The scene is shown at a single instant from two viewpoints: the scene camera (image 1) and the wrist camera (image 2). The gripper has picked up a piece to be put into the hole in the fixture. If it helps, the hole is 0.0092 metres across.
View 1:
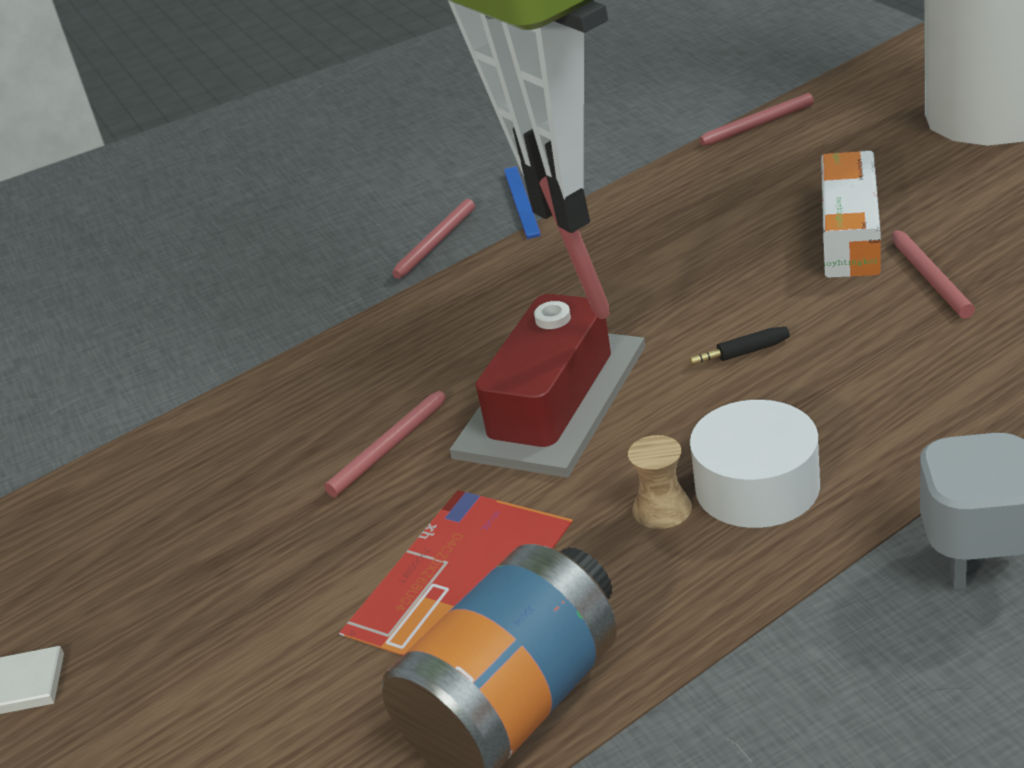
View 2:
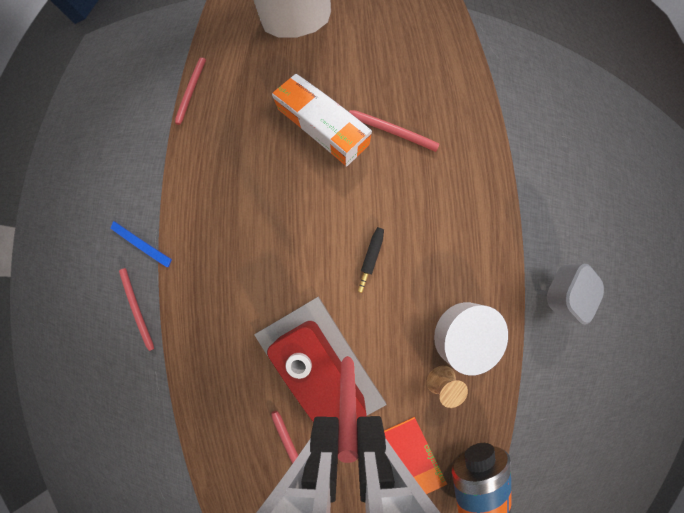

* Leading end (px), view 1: (603, 314)
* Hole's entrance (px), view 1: (551, 310)
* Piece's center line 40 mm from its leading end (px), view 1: (574, 243)
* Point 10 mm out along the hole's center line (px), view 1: (548, 291)
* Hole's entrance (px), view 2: (298, 367)
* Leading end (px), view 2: (347, 360)
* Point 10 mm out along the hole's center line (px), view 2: (295, 372)
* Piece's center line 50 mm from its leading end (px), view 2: (347, 417)
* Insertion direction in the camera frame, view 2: [0.01, 0.06, 1.00]
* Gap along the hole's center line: 7 mm
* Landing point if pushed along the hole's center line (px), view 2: (347, 356)
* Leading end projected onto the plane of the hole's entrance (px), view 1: (605, 329)

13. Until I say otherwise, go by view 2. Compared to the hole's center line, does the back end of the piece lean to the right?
Yes

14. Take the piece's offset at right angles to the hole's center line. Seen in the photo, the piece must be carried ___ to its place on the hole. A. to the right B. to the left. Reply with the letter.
B

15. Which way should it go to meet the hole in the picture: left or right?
Left

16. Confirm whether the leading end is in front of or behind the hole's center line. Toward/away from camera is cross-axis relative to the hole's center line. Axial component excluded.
In front

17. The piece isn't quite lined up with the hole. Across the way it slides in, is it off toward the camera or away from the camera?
toward

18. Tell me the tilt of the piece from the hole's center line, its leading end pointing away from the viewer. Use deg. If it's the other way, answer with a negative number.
-12.4

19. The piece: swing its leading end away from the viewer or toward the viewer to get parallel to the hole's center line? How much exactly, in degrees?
Away, 12.4°

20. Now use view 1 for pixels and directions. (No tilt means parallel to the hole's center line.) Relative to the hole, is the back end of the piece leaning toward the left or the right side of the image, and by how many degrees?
Toward the left side, 10.9 degrees

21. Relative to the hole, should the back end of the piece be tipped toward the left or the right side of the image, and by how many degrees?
Toward the right side, 10.9 degrees
